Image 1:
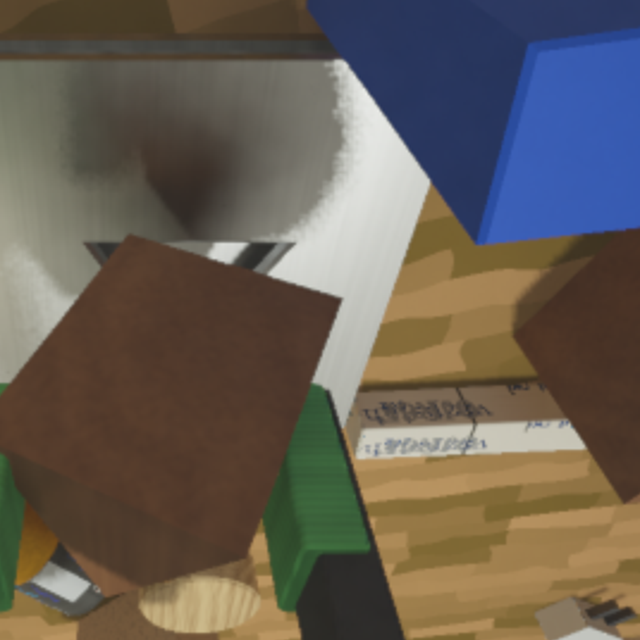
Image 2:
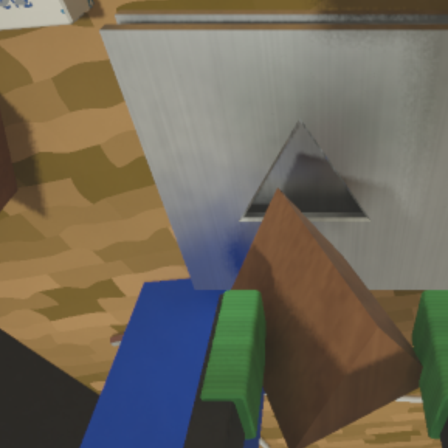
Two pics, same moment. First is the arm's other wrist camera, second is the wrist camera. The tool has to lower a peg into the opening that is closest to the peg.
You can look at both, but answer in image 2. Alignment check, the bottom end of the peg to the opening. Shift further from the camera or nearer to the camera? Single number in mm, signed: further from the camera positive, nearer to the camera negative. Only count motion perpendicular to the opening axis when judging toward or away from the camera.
-10

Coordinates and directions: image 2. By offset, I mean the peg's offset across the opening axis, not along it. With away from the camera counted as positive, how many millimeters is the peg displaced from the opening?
10 mm

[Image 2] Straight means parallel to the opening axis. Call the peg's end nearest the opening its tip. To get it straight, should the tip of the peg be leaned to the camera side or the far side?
Lean it 7° to the camera side.

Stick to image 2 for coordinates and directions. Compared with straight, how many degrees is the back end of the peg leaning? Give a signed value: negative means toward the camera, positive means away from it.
-7°

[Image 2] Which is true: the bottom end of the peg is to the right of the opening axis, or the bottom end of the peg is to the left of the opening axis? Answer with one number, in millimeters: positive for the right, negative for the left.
-5

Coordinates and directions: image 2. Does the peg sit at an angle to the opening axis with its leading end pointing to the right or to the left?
left

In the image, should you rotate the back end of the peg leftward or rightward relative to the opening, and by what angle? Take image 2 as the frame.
Leftward, 26°
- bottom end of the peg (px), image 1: (223, 309)
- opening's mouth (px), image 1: (185, 289)
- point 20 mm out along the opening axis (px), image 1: (193, 351)
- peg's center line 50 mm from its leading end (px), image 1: (106, 521)
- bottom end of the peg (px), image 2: (284, 250)
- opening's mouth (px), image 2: (303, 191)
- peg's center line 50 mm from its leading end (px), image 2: (366, 383)
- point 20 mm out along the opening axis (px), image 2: (301, 235)
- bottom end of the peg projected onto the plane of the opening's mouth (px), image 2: (288, 212)
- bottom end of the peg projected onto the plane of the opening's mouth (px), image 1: (214, 257)

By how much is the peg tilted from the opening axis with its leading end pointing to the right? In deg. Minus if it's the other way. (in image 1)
27

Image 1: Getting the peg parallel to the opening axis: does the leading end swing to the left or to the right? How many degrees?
left, 27°
